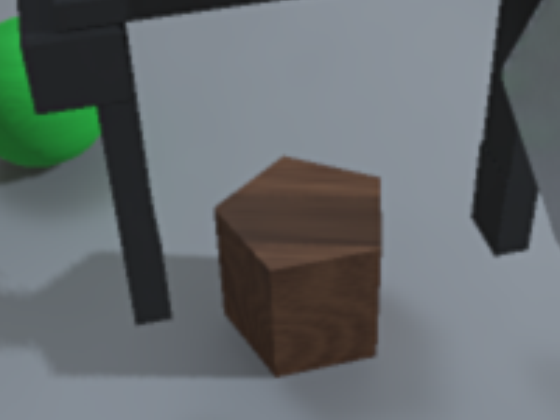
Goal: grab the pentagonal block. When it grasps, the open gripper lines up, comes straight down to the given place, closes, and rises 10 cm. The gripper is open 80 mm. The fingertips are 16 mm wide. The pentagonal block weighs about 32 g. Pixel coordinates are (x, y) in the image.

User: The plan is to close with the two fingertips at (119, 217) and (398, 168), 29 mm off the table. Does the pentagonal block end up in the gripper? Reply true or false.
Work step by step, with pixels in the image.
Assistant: Way in: clear.
The fingers overlap it by 11 mm from their tips.
They only catch its edge, so the first finger pushes it aside.
Answer: false
